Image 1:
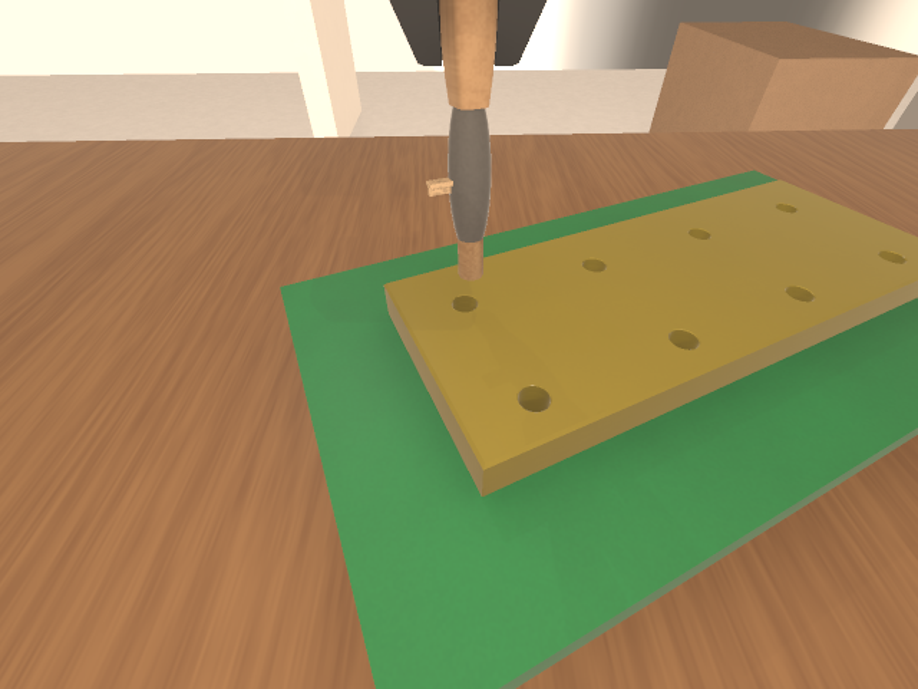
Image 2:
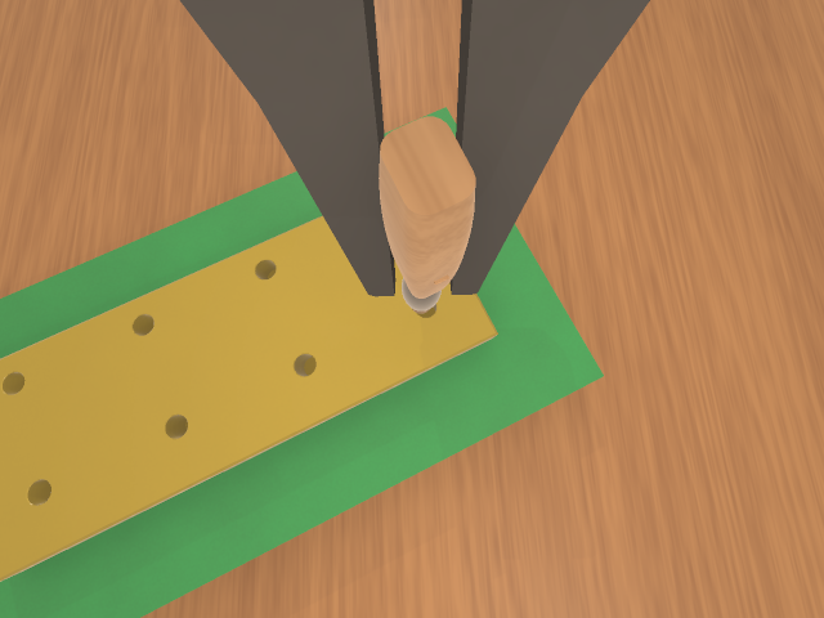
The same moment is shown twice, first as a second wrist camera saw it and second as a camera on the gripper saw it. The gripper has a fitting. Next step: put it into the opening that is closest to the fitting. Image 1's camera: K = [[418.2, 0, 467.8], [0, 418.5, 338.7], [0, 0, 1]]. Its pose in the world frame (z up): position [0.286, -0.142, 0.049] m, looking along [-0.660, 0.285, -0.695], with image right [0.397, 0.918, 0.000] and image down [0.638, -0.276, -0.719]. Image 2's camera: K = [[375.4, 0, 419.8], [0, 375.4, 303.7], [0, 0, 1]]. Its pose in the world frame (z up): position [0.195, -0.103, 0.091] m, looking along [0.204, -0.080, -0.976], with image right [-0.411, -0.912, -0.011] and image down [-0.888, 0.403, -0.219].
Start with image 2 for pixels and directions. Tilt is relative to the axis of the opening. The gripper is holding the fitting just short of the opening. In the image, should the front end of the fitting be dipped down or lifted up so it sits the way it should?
down
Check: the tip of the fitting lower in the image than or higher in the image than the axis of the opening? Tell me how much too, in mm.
Lower, 0.7 mm
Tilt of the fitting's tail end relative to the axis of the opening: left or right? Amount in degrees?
Right, 0.9°
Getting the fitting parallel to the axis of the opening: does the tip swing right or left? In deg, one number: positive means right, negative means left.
0.9
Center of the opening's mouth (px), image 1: (464, 303)
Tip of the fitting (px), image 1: (470, 274)
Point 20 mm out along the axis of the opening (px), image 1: (464, 226)
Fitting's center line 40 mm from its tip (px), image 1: (468, 60)
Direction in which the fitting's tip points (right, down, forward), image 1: [0.01, 0.77, 0.63]
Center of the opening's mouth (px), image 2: (425, 307)
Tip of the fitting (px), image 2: (420, 303)
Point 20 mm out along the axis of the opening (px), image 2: (426, 288)
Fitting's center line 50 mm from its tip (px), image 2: (423, 252)
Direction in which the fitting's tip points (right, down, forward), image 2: [-0.01, 0.14, 0.99]
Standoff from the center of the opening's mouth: 7.7 mm
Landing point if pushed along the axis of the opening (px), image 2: (421, 309)
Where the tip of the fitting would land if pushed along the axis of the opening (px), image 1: (470, 301)
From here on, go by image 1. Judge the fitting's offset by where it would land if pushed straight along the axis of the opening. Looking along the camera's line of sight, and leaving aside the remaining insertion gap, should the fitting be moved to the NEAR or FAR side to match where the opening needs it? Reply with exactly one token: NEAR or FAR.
NEAR
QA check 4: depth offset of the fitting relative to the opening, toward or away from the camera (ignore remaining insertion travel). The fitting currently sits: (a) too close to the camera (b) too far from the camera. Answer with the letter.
b
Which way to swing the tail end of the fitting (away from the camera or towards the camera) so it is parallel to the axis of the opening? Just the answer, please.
Towards
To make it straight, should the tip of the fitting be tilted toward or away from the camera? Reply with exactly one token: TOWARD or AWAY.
AWAY
